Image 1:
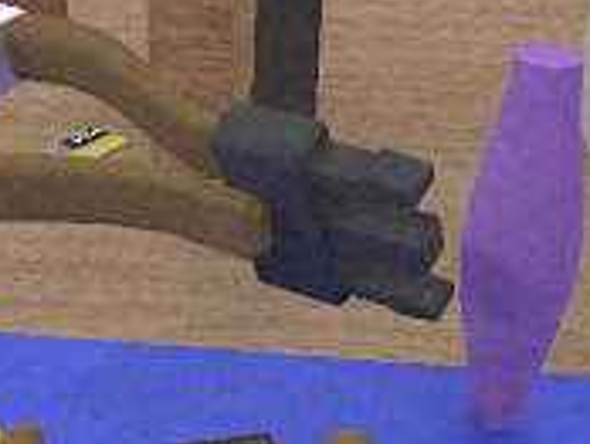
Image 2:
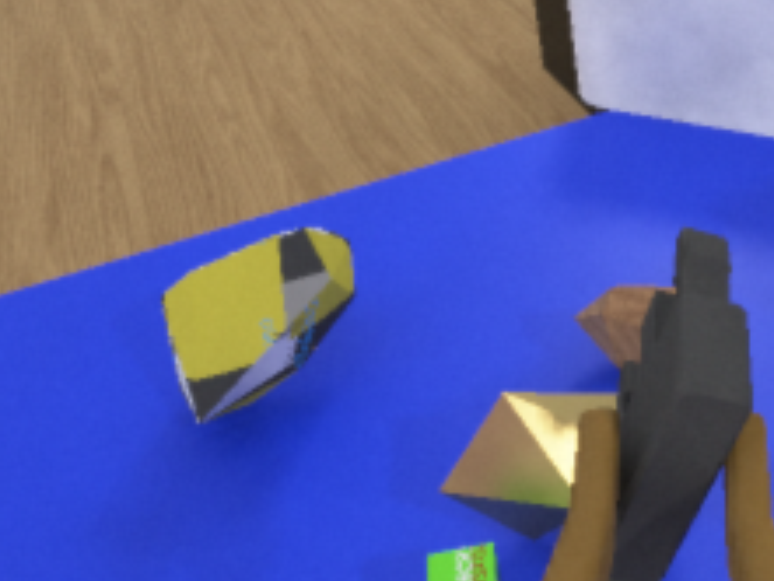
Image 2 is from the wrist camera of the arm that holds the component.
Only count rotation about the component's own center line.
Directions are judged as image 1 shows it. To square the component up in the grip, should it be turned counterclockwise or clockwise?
clockwise
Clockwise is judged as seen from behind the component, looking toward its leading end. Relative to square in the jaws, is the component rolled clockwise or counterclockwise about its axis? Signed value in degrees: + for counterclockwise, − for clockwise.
-18
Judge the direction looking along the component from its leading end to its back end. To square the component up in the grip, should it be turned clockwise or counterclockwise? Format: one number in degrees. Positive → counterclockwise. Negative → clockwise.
-18
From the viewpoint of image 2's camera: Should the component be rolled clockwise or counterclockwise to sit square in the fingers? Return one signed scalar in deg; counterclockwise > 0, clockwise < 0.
18
